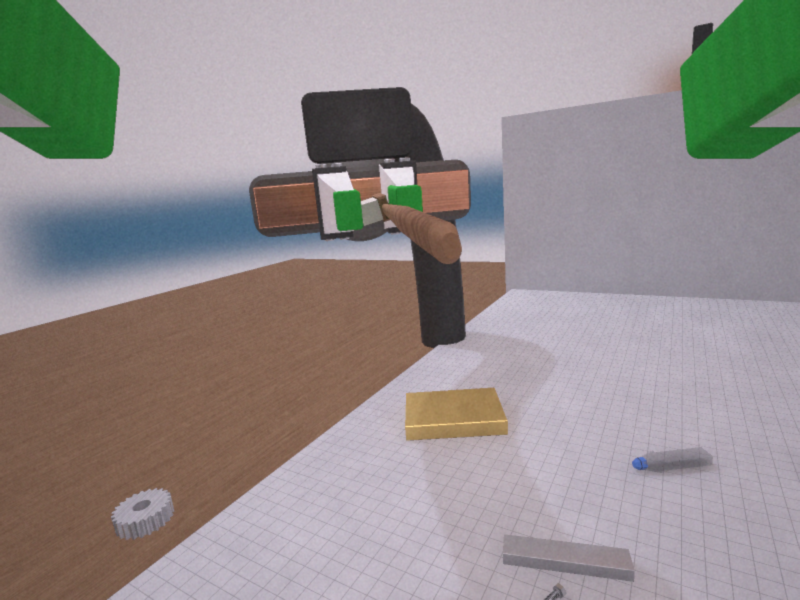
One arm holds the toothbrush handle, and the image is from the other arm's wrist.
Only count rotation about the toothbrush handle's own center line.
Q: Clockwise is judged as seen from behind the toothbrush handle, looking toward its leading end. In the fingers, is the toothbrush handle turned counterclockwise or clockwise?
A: clockwise
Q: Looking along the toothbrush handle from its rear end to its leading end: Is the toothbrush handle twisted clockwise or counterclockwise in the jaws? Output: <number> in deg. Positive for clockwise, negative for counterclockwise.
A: 13
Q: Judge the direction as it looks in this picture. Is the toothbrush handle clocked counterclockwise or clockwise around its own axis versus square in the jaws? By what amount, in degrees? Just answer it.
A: counterclockwise, 13°
